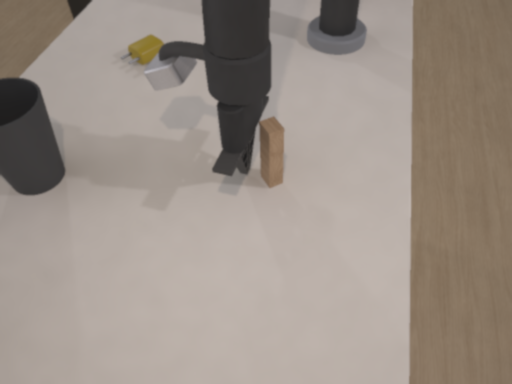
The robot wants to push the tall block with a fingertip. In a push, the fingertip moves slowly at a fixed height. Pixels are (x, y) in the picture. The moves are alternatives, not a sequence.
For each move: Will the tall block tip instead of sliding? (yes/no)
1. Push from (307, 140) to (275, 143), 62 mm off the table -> yes
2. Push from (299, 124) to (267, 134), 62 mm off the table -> yes
